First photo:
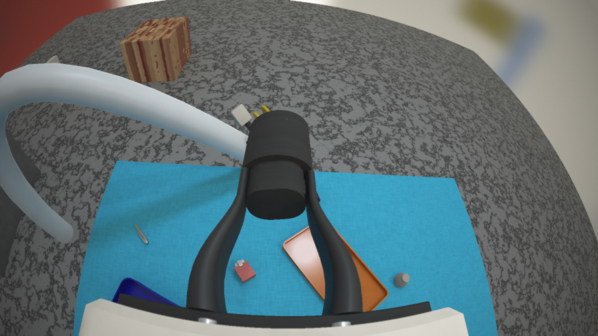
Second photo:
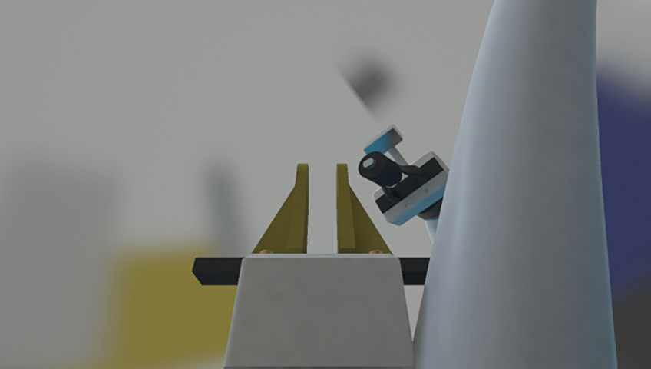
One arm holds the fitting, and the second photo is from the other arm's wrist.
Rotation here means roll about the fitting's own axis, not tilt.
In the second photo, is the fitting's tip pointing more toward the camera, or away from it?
toward

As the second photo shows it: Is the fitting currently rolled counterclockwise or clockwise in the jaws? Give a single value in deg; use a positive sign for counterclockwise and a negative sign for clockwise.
-10

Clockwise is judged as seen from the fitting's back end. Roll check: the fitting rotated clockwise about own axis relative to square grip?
no

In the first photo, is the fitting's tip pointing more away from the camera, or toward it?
away

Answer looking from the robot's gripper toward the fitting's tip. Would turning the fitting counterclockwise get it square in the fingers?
no

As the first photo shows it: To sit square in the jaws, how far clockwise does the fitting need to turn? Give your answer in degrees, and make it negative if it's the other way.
10
